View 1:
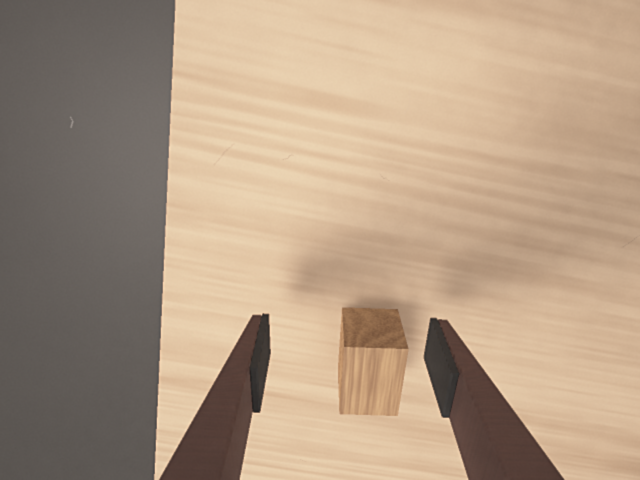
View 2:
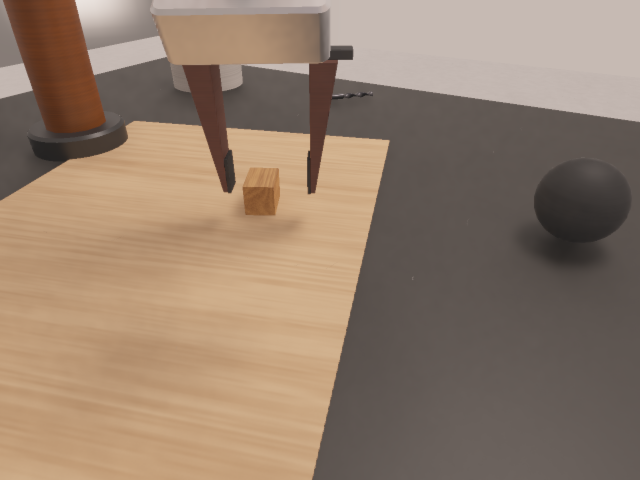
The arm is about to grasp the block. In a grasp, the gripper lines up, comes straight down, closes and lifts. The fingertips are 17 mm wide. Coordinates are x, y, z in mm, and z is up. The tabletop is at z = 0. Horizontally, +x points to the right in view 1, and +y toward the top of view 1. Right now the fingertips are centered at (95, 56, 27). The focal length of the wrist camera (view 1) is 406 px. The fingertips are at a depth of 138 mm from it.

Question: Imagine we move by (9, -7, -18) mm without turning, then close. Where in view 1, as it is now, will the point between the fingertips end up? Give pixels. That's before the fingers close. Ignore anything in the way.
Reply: (369, 320)

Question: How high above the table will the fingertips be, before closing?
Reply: 9 mm

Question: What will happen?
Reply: It's held firmly, and lifts cleanly.
